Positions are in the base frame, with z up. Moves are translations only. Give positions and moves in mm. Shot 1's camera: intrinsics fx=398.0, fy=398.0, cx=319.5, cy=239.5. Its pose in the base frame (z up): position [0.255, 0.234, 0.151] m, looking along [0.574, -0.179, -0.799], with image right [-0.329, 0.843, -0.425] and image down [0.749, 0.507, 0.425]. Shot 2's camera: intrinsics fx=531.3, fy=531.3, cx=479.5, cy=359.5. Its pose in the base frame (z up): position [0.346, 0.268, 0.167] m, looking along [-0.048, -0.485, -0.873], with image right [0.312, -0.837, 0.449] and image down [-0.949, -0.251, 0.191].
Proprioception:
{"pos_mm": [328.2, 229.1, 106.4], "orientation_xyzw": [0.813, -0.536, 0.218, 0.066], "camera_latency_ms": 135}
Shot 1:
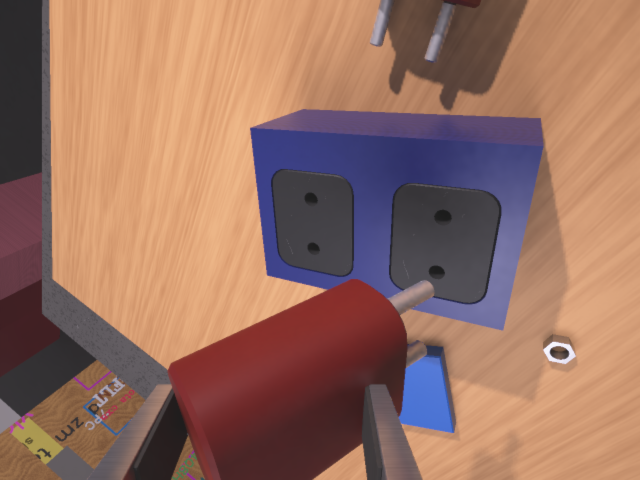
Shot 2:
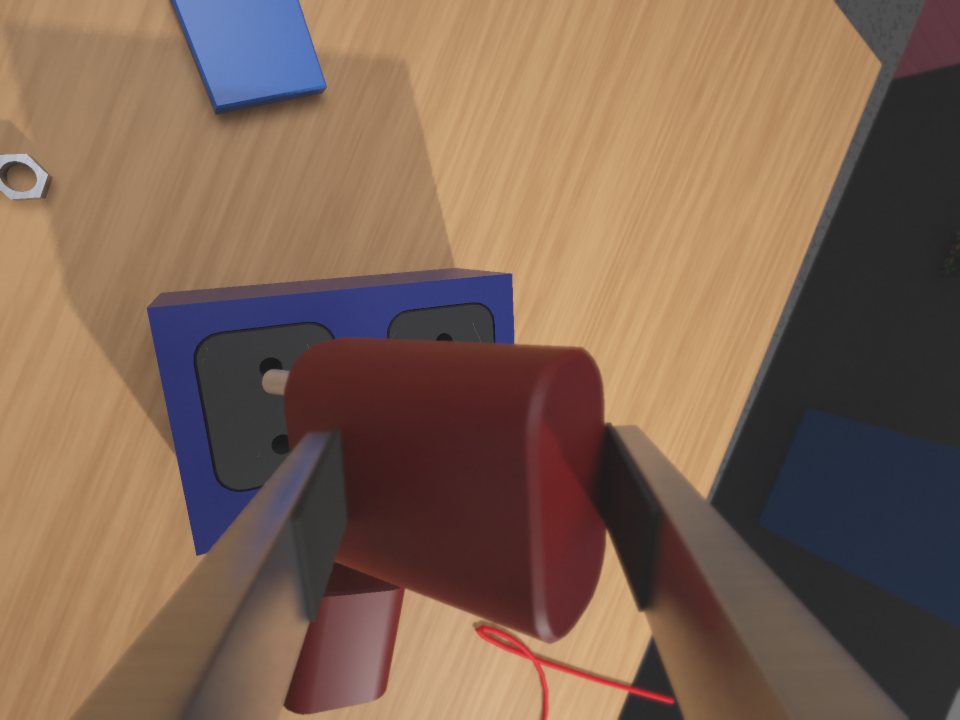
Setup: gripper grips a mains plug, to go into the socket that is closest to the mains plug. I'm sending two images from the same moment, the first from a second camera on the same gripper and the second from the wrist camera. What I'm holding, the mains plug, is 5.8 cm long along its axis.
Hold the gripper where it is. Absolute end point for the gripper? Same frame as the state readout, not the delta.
[328.2, 229.1, 106.4]
